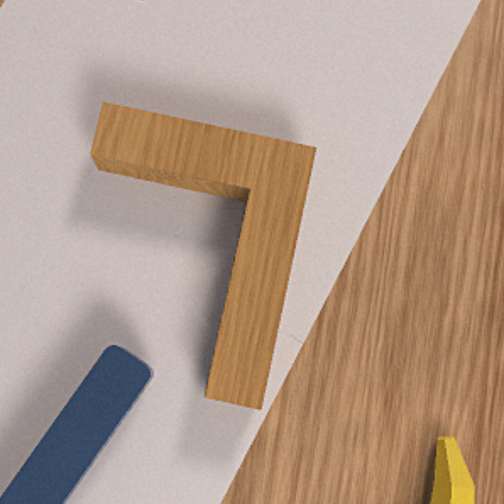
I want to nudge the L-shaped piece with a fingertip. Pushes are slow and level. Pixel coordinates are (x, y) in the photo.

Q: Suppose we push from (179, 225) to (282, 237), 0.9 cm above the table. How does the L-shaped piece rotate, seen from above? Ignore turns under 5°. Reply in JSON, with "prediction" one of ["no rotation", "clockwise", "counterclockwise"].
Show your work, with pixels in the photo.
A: In the photo, it goes mostly right.
The center of mass is at (227, 227).
The push's line passes through the center of mass.
Pushing right, through the center of mass, slides it with almost no turn.
Answer: {"prediction": "no rotation"}
